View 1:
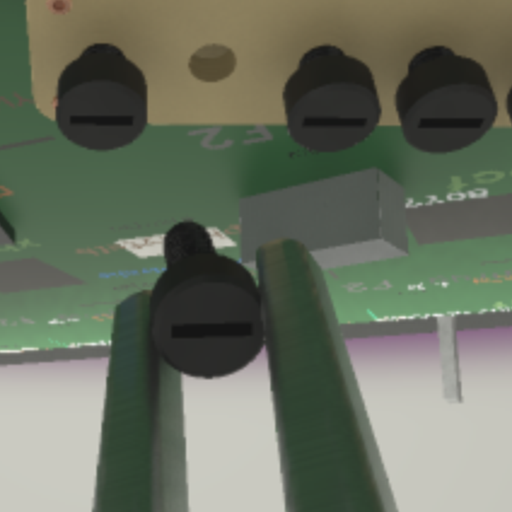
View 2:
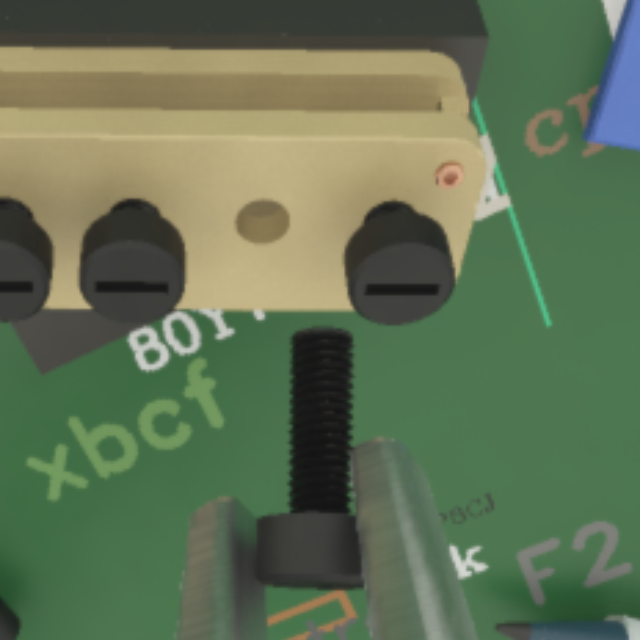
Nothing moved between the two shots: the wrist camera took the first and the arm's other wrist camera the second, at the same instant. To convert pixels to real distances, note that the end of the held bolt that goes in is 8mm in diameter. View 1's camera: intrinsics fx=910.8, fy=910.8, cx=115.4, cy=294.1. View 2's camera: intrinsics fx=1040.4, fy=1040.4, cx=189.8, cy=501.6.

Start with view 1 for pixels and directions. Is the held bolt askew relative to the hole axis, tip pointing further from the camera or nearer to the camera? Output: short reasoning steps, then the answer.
If it were straight, the held bolt would be seen about 50° from end-on
It's seen about 22° from end-on
Its back end leans 50 - 22 = 28° nearer to the camera, so its tip points further from the camera
So: Further
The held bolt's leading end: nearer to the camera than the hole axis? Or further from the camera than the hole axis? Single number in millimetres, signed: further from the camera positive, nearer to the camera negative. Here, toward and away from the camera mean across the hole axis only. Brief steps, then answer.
View 1: tip at [186, 243], hole at [212, 63]
View 2: tip at [322, 336], hole at [262, 222]
Let g be the gap along the axis, d the offset away from view 1's camera, and s the offset to the right in view 1
s ≈ -6.6 mm
In view 1 it looks 27.1 mm out along the axis: 0.63 g + 0.78 d + 0.02 s = 27.1
In view 2 it looks 14.2 mm out along the axis: 0.62 g - 0.79 d + 0.02 s = 14.2
Solving: g = 33.3 mm, d = 8.0 mm
So: 8.0
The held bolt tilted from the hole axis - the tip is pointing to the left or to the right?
Left
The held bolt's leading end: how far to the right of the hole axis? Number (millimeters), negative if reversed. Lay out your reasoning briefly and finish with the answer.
Tip at [186, 243], hole at [212, 63]
Gap along the axis ≈ 33.5 mm
Pushed straight in, it lands at [178, 102]
Its miss has a component of 37.3 px to the left
Scale that way ≈ 5.66 px/mm
Offset = 37.3 / 5.66 = 6.6 mm
So: -6.6
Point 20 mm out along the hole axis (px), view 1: [220, 143]
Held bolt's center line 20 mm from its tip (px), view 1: [201, 295]
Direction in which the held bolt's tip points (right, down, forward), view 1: [-0.03, -0.41, 0.91]
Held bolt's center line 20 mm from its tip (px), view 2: [319, 495]
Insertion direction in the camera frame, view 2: [0.00, -0.80, 0.60]
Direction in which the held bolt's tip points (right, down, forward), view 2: [0.03, -0.99, 0.15]
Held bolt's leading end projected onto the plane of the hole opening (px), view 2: [304, 172]
